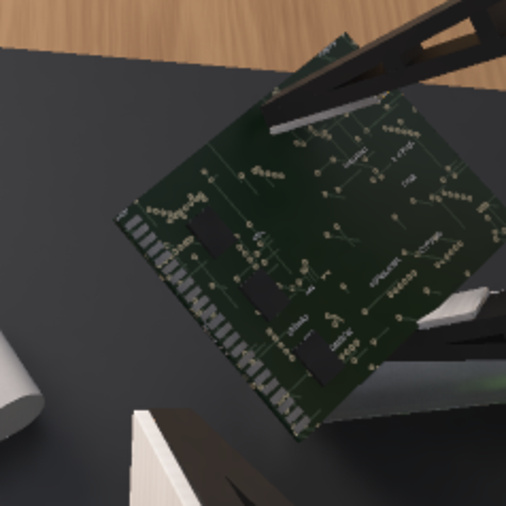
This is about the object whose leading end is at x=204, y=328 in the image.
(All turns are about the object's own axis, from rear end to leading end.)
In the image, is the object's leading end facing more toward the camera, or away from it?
Toward

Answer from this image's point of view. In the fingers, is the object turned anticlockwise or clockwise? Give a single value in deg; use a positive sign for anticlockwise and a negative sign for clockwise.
17

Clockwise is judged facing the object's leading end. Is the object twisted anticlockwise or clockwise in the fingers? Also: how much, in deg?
17° anticlockwise
